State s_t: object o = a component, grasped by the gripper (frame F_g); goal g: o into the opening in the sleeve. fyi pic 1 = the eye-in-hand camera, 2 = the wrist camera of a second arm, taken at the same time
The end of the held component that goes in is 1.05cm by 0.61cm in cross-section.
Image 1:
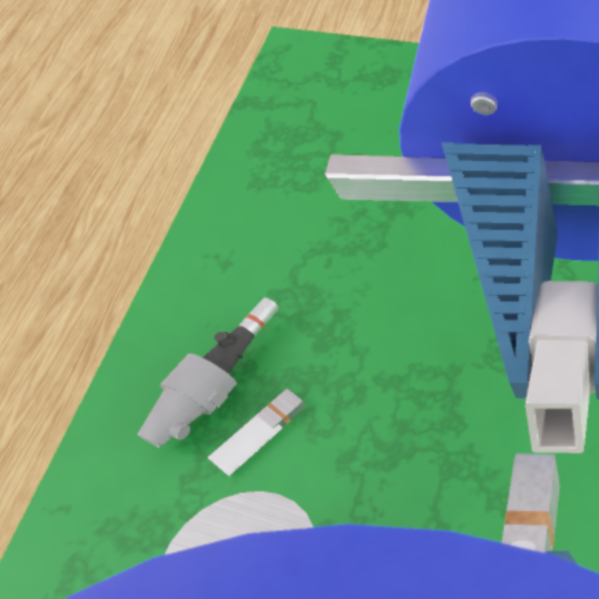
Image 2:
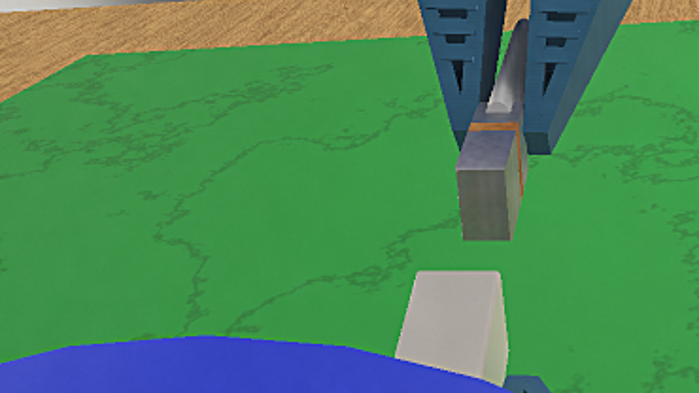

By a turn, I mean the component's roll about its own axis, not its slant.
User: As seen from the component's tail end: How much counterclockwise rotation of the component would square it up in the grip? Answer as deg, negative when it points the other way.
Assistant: 3
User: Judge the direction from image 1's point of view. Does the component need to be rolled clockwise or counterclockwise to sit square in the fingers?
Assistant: Counterclockwise
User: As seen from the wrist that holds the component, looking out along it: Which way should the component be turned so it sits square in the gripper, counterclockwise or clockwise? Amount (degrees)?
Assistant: Counterclockwise, 3 degrees
